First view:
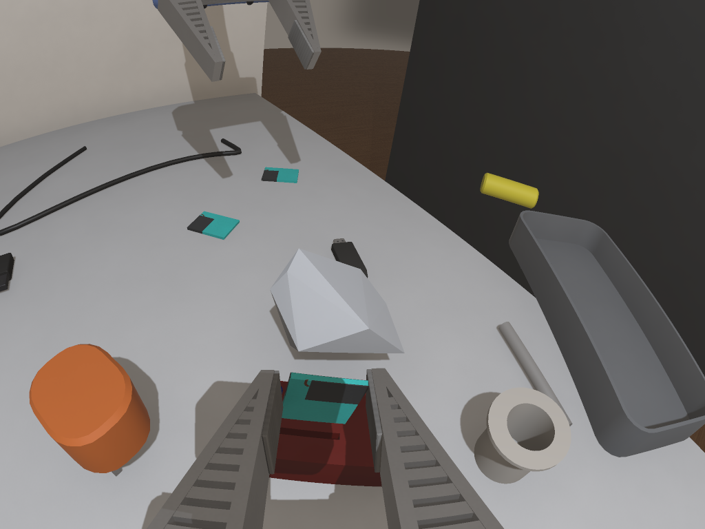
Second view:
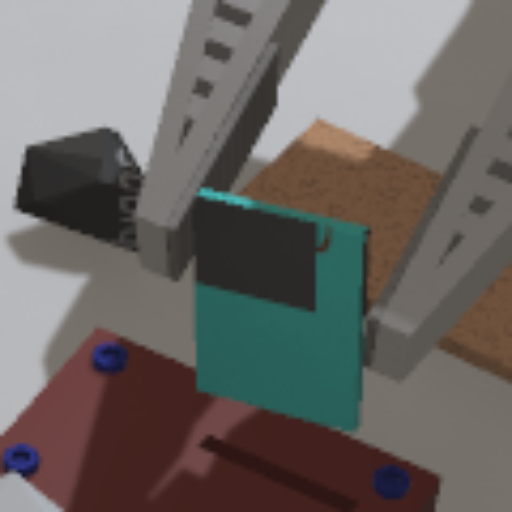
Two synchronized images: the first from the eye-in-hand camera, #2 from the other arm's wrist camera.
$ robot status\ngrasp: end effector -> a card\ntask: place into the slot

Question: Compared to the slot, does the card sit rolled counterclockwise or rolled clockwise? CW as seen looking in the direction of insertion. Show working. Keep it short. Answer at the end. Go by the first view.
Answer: Across its bottom, its midline runs from [279, 415] to [345, 421]
Matched to the slot, that would run from [279, 413] to [344, 423]
So it's rolled about 4° counterclockwise
Final answer: counterclockwise
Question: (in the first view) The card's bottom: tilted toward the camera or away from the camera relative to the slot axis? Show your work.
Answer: Bottom at [312, 418]
30 mm back along its center line: [329, 382]
If it were straight, that would be at [317, 372]
The difference has a component of 7.7 px toward the camera
At about 2.72 px/mm, that's 7.7 / 2.72 = 2.8 mm
Its upper end leans asin(2.8 / 30) = 5° that way, so its bottom points away from the camera
Final answer: away
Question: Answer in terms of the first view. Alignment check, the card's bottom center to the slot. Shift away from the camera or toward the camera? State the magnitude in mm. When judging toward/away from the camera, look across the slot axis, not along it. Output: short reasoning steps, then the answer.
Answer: The first view: bottom at [312, 418], slot at [308, 433]
The second view: bottom at [277, 408], slot at [277, 474]
Let g be the gap along the axis, d the offset away from the first view's camera, and s the offset to the right in the first view
s ≈ 1.2 mm
In the first view it looks 5.7 mm out along the axis: 0.43 g + 0.9 d - 0.01 s = 5.7
In the second view it looks 9.1 mm out along the axis: 0.67 g - 0.68 d + 0.3 s = 9.1
Solving: g = 13.1 mm, d = 0.1 mm
Final answer: toward, 0.1 mm
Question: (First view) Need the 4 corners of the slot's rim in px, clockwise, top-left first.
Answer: [276, 426], [339, 433], [339, 439], [275, 433]
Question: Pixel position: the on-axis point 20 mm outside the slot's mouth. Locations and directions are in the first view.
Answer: [310, 409]
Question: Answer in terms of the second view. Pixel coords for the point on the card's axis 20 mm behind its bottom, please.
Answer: [278, 288]
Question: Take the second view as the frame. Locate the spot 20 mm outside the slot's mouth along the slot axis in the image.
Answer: [289, 375]
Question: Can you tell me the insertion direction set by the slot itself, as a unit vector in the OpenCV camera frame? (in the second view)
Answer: [0.01, 0.61, 0.79]
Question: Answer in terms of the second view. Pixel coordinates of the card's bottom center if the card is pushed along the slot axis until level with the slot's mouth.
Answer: [269, 470]
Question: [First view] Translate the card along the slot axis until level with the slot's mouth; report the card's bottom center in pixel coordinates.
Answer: [311, 433]
